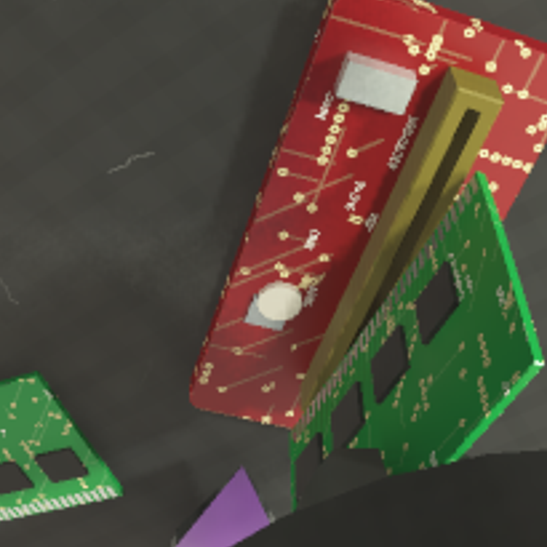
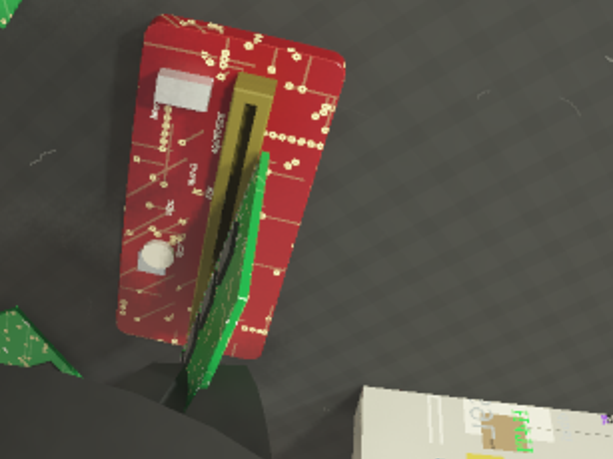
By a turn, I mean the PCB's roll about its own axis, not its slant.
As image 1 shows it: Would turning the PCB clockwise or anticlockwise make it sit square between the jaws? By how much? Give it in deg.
anticlockwise, 23.3 deg
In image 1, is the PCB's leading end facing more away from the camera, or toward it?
away
